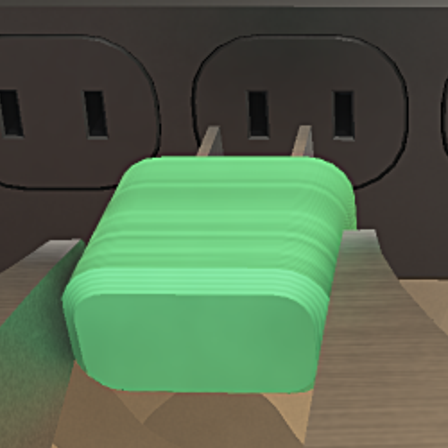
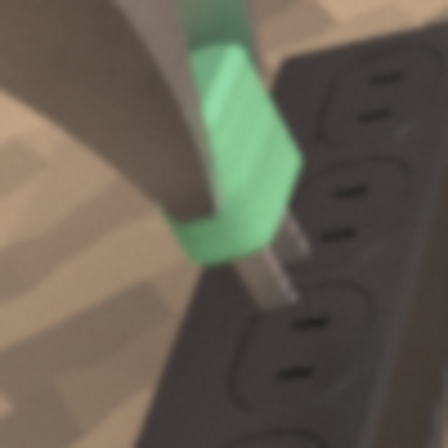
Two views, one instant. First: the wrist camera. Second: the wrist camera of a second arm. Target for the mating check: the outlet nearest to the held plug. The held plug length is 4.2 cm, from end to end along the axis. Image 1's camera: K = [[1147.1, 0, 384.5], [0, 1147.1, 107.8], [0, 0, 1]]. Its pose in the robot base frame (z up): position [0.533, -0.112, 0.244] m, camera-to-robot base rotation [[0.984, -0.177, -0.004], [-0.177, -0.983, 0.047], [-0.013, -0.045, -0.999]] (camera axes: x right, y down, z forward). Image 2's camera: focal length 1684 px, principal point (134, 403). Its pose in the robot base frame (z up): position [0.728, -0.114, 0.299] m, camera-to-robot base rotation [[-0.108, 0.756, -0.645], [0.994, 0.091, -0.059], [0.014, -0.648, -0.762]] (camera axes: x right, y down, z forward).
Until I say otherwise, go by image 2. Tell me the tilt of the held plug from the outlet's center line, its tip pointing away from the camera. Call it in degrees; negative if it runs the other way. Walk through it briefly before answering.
Tip at (287, 282)
20 mm back along its center line: (238, 195)
If it were straight, that would be at (243, 198)
The difference has a component of 5.5 px away from the camera
At about 3.11 px/mm, that's 5.5 / 3.11 = 1.8 mm
Its tail end leans asin(1.8 / 20) = 5° that way, so its tip points toward the camera
Answer: -5
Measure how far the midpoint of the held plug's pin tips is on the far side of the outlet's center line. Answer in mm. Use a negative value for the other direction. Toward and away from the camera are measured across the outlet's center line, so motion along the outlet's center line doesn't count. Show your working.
Image 2: tip at (287, 282), outlet at (300, 346)
Image 1: tip at (262, 144), outlet at (300, 115)
Let g be the gap along the axis, d the offset away from image 2's camera, and s the offset to the right in image 2
s ≈ 3.2 mm
In image 2 it looks 11.1 mm out along the axis: 0.79 g + 0.61 d = 11.1
In image 1 it looks -4.4 mm across the axis (right is positive): -0.73 d - 0.68 s = -4.4
Solving: g = 11.7 mm, d = 3.0 mm
Answer: +3.0
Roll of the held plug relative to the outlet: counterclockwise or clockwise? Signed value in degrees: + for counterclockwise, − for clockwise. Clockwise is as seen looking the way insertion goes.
+3
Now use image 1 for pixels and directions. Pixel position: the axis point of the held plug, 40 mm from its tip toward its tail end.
(200, 331)
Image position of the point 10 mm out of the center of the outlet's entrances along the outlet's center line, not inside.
(294, 146)
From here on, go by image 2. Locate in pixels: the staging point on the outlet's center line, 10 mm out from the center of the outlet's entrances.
(279, 307)
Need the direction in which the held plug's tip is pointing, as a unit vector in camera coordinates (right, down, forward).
[0.47, 0.71, 0.52]
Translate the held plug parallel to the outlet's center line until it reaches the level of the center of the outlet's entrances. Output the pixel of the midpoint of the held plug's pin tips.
(311, 328)
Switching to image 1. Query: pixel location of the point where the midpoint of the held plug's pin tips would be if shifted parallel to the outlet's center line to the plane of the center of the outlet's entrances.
(271, 108)
